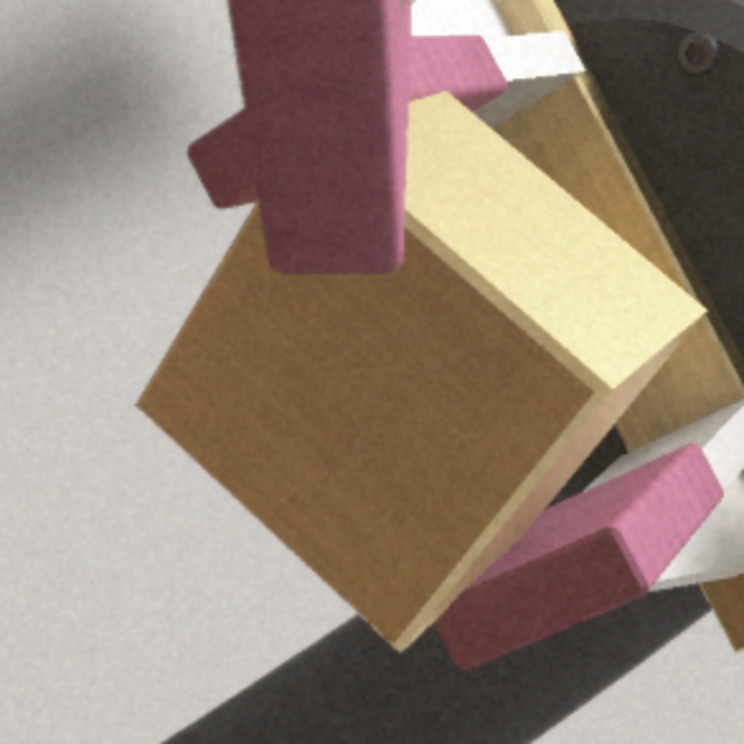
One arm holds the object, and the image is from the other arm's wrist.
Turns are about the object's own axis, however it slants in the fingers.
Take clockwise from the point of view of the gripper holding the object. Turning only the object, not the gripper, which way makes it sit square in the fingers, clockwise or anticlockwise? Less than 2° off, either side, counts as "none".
Anticlockwise
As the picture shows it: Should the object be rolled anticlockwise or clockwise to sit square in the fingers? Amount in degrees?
23° clockwise
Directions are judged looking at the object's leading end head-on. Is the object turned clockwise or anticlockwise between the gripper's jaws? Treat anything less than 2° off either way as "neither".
Anticlockwise
